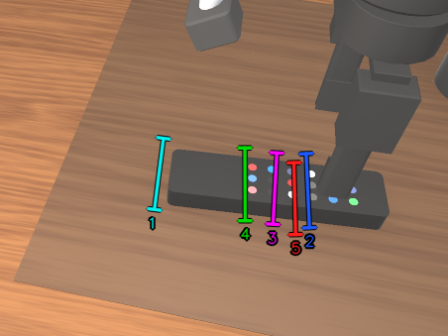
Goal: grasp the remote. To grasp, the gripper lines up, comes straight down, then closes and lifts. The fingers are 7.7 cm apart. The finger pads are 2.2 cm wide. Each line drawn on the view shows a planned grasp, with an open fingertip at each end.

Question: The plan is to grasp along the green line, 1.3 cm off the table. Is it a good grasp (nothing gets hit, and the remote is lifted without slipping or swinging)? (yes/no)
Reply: yes
